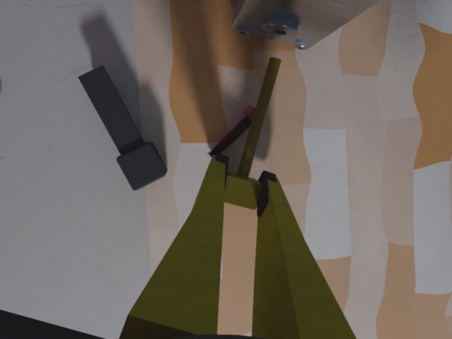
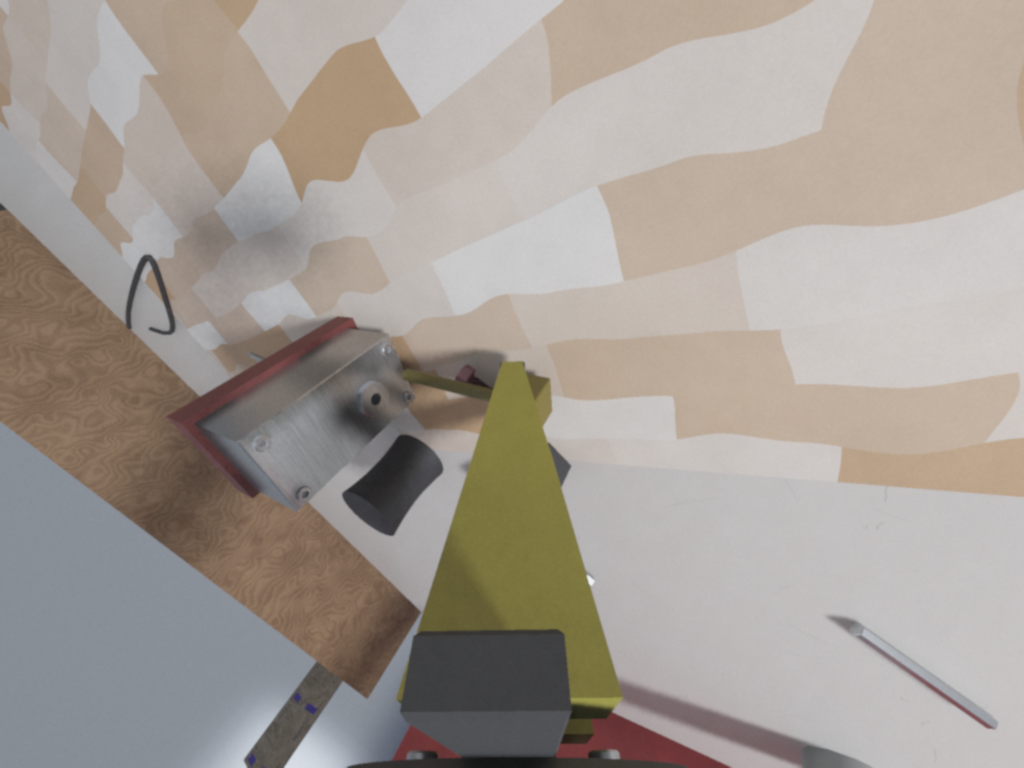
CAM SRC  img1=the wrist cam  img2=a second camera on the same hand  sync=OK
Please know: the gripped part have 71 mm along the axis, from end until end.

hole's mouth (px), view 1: (279, 32)
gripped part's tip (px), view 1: (275, 59)
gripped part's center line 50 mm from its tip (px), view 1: (246, 161)
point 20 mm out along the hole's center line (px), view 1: (269, 79)
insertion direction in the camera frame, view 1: [0.21, -0.97, -0.08]
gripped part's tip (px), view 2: (406, 374)
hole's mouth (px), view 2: (376, 399)
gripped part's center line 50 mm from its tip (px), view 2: (497, 397)
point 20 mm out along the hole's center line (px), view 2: (408, 407)
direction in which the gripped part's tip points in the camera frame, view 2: [-0.88, -0.20, 0.42]
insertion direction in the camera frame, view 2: [-0.87, -0.15, 0.46]
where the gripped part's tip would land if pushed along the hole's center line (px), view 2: (395, 372)
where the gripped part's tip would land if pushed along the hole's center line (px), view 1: (279, 43)
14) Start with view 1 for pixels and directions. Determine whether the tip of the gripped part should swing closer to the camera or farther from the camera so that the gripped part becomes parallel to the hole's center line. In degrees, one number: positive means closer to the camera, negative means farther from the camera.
1
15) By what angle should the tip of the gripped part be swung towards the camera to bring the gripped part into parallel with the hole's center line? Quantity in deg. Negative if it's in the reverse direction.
1
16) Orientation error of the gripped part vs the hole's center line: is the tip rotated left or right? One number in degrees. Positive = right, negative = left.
4
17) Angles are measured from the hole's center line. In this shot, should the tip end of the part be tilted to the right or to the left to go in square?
It should be tilted to the left.
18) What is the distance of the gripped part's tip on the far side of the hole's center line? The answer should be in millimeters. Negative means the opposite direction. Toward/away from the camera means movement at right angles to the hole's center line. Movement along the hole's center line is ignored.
16
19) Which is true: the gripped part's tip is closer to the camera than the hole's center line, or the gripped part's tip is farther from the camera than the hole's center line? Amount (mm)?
farther, 16 mm
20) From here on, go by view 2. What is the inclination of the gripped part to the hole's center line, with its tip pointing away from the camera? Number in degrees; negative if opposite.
-3
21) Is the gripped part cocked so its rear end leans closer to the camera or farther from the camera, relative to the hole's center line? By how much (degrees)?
farther, 3°
